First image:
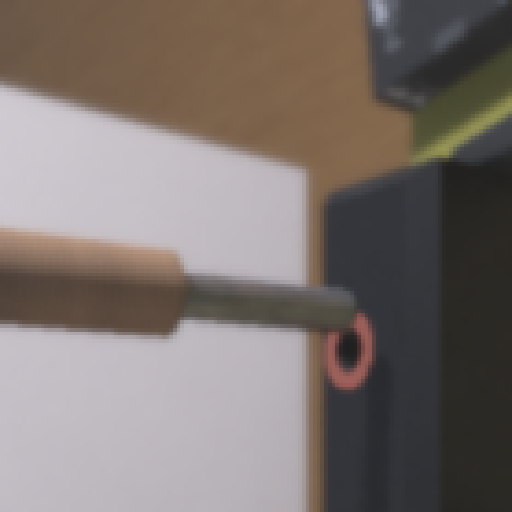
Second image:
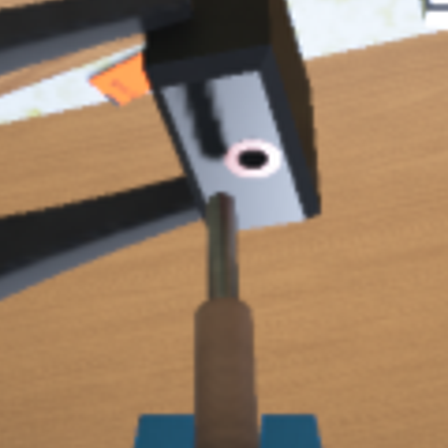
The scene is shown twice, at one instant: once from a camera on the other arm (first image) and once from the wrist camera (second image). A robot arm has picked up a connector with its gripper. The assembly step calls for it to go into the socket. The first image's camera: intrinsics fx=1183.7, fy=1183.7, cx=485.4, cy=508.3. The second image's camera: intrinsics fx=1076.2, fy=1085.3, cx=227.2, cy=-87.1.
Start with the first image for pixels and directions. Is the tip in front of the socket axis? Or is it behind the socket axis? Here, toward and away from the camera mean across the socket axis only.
In front
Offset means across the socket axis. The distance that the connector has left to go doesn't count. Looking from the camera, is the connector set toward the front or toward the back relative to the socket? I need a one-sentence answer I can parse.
It is set toward the front.
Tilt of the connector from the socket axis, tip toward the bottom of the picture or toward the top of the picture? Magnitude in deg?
2° up
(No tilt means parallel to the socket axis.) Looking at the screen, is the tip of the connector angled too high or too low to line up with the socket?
Too high
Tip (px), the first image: (348, 312)
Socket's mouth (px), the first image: (348, 350)
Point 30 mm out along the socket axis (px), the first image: (45, 315)
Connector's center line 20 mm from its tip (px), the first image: (143, 291)
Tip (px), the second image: (221, 199)
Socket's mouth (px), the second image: (252, 159)
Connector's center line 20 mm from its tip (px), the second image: (224, 329)
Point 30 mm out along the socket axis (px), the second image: (257, 362)
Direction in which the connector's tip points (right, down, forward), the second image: [-0.02, -0.58, 0.82]
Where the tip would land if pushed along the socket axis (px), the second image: (221, 176)
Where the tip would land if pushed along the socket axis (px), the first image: (381, 317)
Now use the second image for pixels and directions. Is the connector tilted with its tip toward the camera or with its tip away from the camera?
It's tilted 2° with its tip away from the camera.
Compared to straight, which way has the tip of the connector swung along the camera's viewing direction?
Away from the camera
